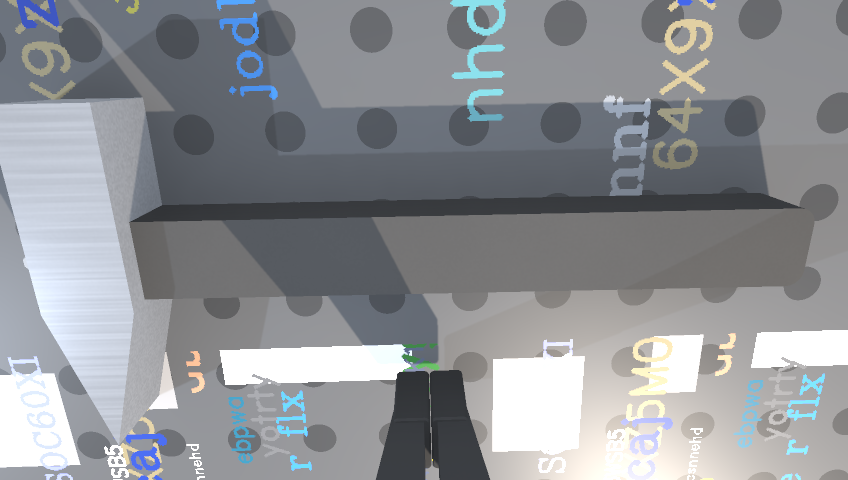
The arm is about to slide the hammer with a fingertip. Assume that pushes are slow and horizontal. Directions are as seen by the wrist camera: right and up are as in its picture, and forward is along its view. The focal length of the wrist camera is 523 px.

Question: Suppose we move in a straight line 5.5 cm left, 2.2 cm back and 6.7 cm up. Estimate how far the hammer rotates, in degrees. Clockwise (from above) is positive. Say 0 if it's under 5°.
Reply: -49
